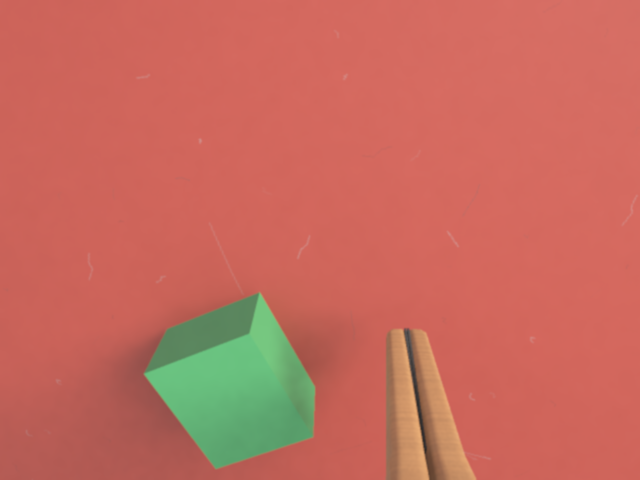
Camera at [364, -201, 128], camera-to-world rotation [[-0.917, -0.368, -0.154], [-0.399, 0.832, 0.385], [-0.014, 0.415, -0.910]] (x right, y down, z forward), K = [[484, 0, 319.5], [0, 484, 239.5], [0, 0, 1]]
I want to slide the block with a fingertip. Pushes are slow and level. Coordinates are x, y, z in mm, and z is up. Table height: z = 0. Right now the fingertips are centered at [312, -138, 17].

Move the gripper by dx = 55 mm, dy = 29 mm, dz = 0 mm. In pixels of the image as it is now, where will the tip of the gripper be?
[184, 346]

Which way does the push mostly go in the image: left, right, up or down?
left

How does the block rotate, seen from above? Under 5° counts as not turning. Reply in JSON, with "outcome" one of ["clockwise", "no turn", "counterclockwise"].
{"outcome": "counterclockwise"}

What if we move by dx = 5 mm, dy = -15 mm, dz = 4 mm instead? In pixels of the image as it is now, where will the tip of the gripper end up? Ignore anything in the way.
[419, 290]

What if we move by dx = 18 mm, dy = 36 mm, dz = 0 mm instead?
[294, 404]

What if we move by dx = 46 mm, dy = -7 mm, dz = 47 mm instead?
[221, 371]

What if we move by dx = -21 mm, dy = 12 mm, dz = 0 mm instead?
[450, 388]
